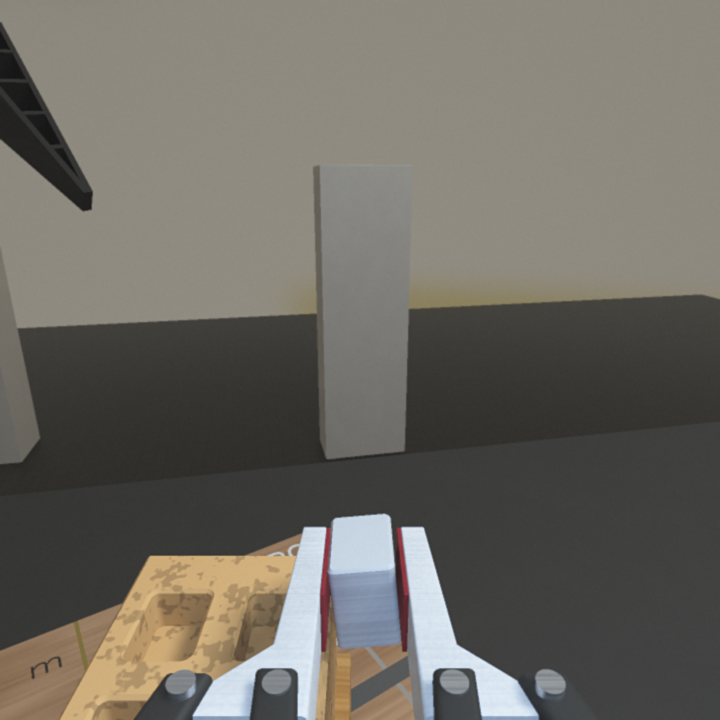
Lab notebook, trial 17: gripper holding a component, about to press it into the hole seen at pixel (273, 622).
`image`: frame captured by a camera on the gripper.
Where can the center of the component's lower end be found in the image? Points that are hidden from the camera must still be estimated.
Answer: (369, 615)
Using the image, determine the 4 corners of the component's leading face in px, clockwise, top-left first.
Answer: (343, 589), (393, 585), (398, 644), (340, 648)
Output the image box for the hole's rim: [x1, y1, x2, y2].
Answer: [231, 590, 309, 658]
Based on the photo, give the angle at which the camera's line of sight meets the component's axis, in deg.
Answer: 47
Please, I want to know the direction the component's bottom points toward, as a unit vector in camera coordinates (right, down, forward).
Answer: [0.10, 0.94, 0.32]
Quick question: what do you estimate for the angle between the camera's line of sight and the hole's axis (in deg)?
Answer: 46
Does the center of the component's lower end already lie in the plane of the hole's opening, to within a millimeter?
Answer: Yes
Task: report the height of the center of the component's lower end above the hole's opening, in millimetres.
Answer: 0.8
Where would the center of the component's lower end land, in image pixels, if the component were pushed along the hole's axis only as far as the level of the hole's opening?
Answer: (369, 617)
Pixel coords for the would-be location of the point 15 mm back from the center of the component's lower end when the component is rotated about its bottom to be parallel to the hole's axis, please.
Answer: (369, 564)
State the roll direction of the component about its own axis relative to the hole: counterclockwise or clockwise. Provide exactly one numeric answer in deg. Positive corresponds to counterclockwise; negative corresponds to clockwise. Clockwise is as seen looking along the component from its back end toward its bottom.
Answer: 0
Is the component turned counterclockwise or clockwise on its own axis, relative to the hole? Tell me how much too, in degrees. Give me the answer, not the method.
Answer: 0 degrees
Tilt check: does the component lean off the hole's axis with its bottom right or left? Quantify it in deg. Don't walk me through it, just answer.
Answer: 6 degrees right
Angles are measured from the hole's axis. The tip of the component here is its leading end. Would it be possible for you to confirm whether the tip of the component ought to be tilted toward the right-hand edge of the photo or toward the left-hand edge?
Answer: It ought to be tilted toward the left-hand edge.
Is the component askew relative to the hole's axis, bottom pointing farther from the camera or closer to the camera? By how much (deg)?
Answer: 1 degree closer
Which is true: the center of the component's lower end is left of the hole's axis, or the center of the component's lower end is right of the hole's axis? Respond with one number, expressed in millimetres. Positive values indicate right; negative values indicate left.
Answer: 23.2
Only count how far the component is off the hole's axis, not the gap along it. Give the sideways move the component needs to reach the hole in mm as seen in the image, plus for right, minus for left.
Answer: -23.2 mm
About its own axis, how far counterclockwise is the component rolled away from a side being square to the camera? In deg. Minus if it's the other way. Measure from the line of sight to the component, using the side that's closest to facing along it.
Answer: -4
